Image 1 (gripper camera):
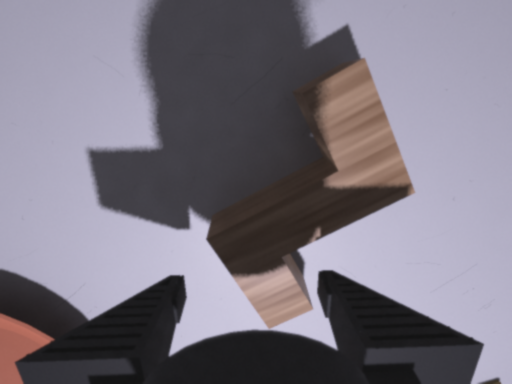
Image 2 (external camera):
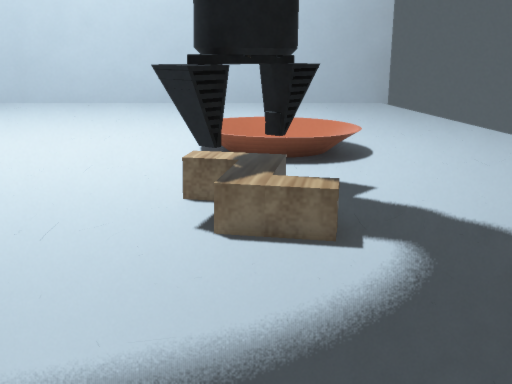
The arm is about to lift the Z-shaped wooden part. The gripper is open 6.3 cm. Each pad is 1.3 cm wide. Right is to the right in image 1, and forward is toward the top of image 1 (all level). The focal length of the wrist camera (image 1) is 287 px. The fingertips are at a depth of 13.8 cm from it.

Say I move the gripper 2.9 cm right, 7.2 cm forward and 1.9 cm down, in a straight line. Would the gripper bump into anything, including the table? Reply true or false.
true

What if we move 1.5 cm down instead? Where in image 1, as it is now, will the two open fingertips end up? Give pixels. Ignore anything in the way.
(191, 267) and (310, 263)

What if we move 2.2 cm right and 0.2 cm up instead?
(230, 288) and (363, 284)

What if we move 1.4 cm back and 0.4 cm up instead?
(186, 315) and (317, 310)

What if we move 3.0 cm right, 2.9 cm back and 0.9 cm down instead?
(249, 319) and (365, 315)

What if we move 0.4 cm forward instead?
(185, 279) and (317, 275)

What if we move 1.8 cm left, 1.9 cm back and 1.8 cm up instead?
(139, 349) and (283, 343)

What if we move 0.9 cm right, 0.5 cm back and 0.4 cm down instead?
(206, 288) and (333, 284)
